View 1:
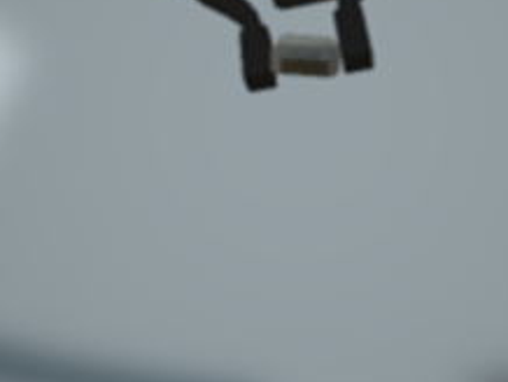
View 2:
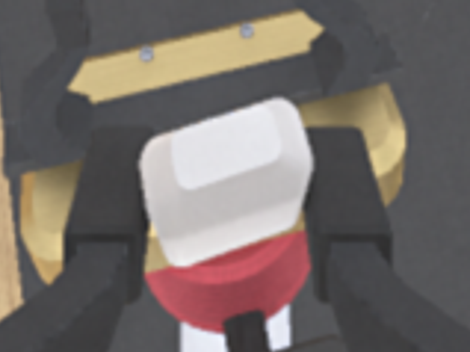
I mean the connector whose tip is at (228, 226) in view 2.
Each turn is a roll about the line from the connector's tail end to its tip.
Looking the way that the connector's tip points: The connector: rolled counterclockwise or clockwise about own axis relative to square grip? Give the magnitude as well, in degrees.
Counterclockwise, 16°
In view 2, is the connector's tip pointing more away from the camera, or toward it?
Away
